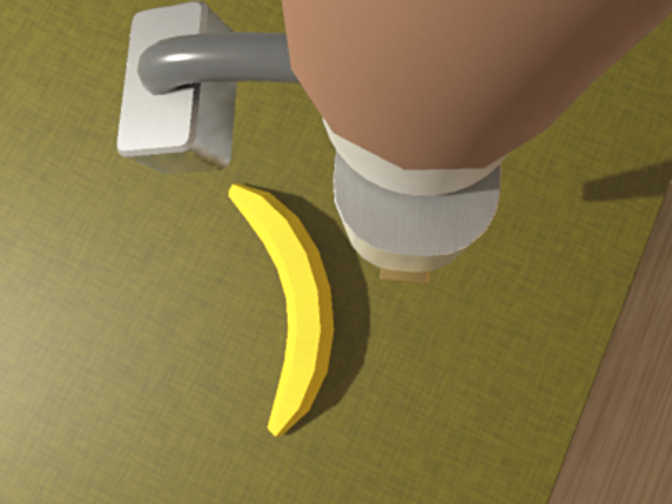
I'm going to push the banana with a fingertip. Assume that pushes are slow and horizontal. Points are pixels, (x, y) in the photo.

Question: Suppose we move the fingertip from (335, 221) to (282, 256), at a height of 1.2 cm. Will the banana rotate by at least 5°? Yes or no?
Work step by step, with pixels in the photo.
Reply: In the photo, it goes mostly left.
The center of mass is at (294, 296).
The push's line passes above the center of mass.
Pushing left, above the center of mass, turns it counterclockwise.
Answer: Yes
